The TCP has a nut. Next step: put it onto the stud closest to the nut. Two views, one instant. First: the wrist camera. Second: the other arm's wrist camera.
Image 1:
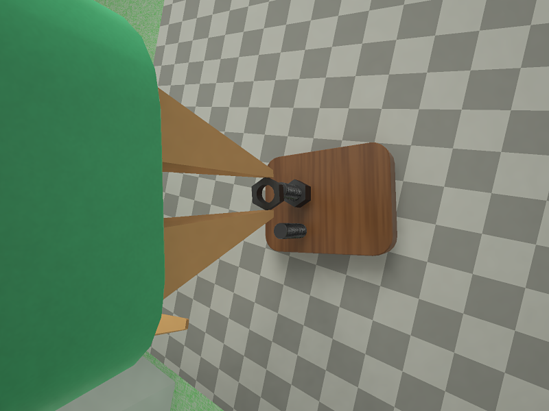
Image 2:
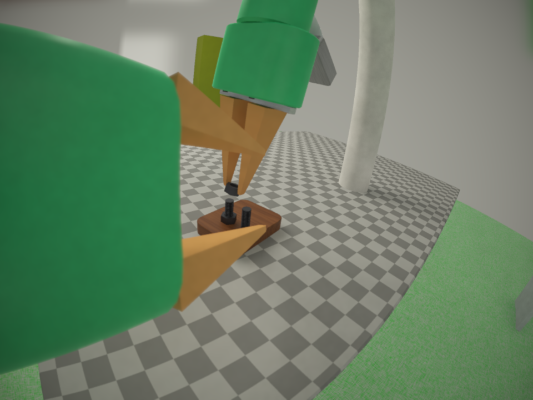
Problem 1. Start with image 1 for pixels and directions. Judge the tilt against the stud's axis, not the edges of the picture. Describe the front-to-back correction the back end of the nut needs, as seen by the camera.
Leaning away from the camera
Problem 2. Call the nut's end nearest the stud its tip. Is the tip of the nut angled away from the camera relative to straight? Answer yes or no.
yes
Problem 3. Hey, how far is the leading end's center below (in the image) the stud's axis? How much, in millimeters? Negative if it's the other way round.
+3.3
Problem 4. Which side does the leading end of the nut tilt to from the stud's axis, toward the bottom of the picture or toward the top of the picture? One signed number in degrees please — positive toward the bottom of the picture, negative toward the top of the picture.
-4
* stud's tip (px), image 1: [280, 189]
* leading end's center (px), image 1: [270, 193]
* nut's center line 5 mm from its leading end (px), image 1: [267, 193]
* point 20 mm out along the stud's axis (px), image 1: [261, 185]
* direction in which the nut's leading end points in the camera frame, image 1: [0.31, -0.06, 0.95]
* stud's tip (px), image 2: [229, 200]
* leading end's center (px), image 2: [231, 192]
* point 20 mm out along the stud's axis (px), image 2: [230, 183]
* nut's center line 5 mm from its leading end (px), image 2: [233, 188]
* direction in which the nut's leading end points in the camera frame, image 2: [-0.36, 0.88, 0.31]
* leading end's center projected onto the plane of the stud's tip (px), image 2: [231, 201]
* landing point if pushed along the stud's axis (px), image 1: [279, 195]
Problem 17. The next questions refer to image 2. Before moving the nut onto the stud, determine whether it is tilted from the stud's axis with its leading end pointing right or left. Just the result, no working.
left
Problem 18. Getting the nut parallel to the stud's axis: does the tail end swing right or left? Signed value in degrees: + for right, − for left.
-15
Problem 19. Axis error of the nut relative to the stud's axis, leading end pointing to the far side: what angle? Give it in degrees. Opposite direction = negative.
-5
